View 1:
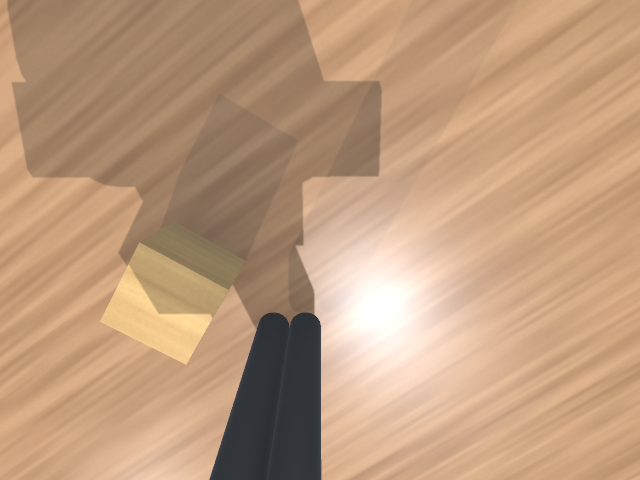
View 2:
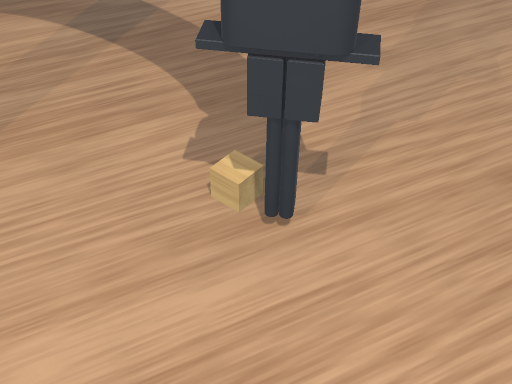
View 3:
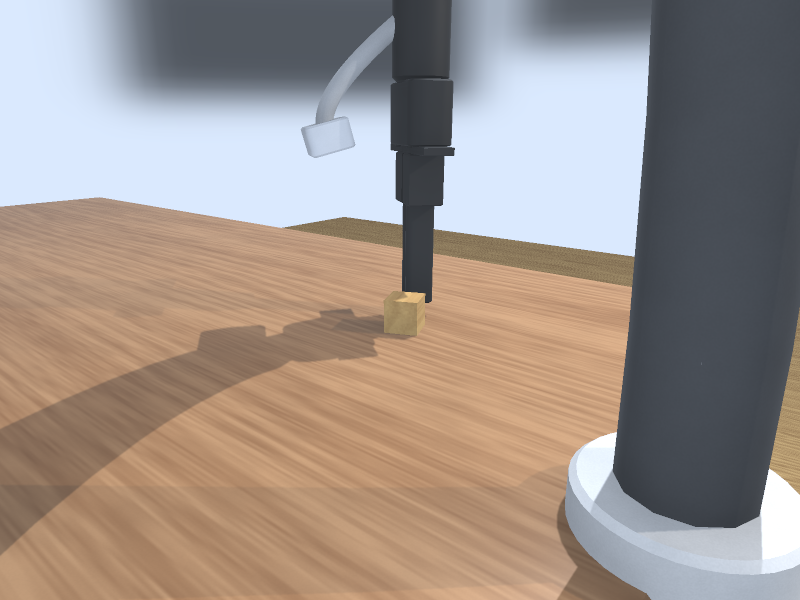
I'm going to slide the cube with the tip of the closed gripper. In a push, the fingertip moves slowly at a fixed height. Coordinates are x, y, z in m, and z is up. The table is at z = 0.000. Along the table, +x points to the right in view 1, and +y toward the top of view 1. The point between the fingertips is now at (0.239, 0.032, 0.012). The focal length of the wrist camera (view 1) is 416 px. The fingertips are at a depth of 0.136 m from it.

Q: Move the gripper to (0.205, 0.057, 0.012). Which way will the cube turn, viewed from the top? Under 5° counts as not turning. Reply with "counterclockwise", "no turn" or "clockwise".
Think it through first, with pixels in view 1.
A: The push goes from (290, 344) to (179, 270).
In view 1, it goes mostly left.
The center of mass is at (179, 288).
The push's line passes above the center of mass.
Pushing left, above the center of mass, turns it counterclockwise.
Answer: counterclockwise
